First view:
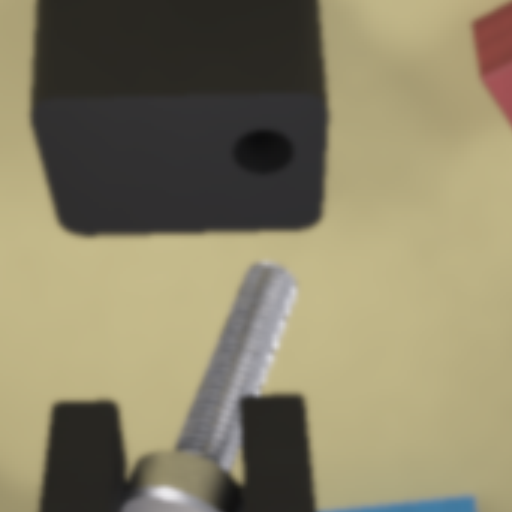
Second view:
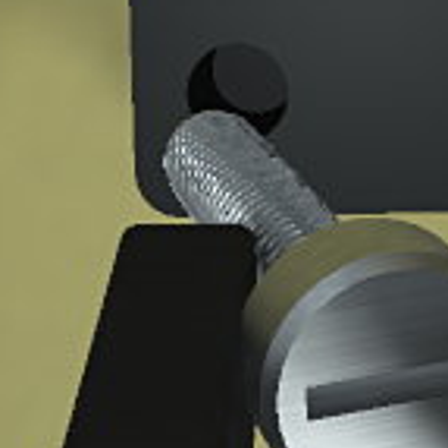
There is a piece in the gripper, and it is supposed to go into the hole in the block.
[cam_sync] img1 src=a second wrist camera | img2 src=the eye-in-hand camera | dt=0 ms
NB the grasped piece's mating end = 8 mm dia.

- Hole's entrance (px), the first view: (263, 152)
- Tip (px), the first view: (271, 281)
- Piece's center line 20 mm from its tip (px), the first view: (232, 383)
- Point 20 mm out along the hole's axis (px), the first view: (269, 257)
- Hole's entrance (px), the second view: (237, 93)
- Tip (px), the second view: (211, 156)
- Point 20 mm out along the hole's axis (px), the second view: (219, 118)
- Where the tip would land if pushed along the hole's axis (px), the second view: (237, 118)
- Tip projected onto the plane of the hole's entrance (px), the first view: (264, 141)
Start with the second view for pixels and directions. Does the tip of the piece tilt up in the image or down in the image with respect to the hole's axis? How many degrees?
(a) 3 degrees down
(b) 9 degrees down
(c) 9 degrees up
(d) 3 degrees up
c
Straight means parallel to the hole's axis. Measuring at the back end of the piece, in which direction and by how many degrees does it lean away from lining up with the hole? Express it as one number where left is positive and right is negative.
-18°
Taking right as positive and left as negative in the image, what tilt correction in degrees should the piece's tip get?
18°
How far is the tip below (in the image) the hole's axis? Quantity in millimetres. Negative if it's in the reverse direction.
2.3
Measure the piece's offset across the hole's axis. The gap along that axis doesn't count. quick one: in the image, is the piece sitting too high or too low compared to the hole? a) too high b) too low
b
